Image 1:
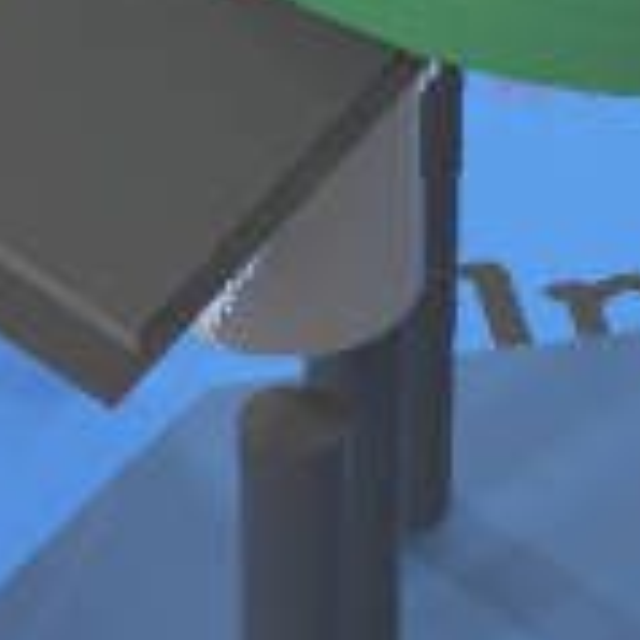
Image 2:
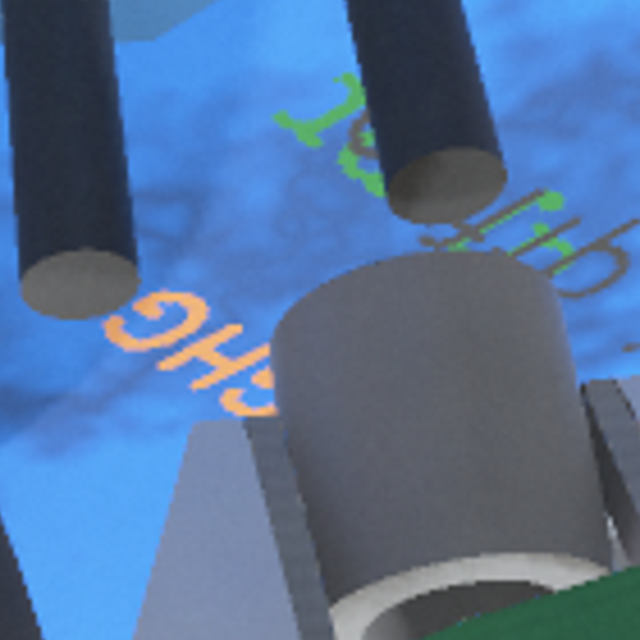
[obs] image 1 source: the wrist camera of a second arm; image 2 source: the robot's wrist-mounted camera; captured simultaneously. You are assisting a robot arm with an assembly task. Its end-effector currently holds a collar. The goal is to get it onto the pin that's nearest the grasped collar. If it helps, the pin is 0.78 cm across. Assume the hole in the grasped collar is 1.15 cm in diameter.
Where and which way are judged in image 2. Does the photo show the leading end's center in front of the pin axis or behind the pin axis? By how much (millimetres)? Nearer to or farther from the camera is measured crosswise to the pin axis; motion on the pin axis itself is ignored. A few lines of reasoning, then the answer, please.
Image 2: leading end at (414, 328), pin at (446, 187)
Image 1: leading end at (292, 282), pin at (293, 419)
Let g be the gap along the axis, d the offset away from image 2's camera, and s the offset to the right in image 2
s ≈ -3.8 mm
In image 2 it looks 8.0 mm out along the axis: 0.8 g + 0.59 d + 0.01 s = 8.0
In image 1 it looks -0.1 mm across the axis (right is positive): -0.96 d - 0.26 s = -0.1
Solving: g = 9.2 mm, d = 1.1 mm
Answer: 1.1 mm behind
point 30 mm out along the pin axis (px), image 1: (293, 69)
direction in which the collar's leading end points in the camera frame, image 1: [0.09, 0.75, 0.65]
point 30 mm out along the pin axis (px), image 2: (539, 607)
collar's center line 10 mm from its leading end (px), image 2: (439, 472)
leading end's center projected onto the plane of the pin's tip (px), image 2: (390, 211)
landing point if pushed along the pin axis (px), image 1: (292, 383)
